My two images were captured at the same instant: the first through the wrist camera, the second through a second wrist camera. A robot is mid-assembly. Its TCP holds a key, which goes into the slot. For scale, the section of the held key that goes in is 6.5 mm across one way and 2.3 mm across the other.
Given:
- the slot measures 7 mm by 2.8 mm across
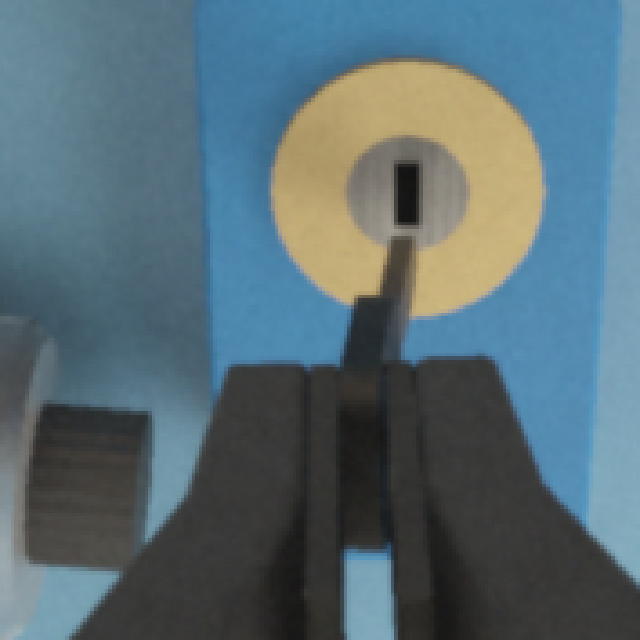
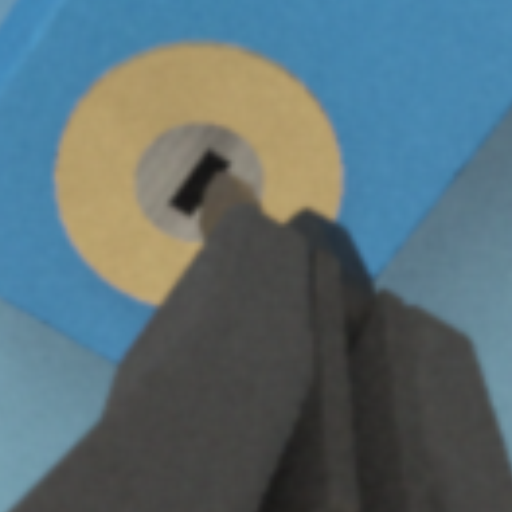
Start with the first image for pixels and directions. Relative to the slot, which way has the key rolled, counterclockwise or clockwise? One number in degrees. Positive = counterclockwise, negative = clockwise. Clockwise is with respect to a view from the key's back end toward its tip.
1.7
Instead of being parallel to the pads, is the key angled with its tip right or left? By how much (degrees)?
right, 7.6°
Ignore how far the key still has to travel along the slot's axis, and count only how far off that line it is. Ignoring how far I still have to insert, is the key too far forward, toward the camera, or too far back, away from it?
It's too far back.
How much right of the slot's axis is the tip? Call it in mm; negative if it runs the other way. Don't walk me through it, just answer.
-0.1
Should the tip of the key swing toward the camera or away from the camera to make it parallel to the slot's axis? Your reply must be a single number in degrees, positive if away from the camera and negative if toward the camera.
3.9
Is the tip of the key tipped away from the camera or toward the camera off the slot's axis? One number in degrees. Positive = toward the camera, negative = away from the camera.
3.9
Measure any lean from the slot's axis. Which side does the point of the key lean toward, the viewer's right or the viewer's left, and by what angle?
The viewer's right, 5.3°
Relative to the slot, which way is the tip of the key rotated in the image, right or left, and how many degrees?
Right, 5.3 degrees
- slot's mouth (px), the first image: (407, 194)
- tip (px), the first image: (406, 252)
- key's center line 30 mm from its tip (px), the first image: (372, 417)
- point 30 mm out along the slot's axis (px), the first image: (406, 326)
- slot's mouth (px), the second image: (199, 183)
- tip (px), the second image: (222, 185)
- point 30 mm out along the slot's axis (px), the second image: (208, 327)
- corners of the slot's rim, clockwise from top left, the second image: (208, 147), (232, 162), (191, 218), (166, 203)
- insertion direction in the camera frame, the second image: [-0.07, -0.47, 0.88]
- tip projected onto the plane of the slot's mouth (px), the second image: (219, 157)
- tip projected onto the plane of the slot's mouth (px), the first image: (406, 225)
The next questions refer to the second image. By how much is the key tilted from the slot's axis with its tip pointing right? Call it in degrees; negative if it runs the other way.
-6.5
